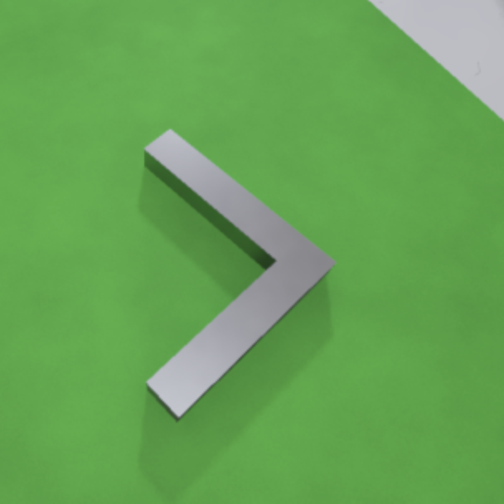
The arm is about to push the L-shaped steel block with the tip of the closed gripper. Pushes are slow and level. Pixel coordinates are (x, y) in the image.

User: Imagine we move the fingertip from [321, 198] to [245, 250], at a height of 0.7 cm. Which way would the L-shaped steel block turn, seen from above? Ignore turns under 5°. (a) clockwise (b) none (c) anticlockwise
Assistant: b
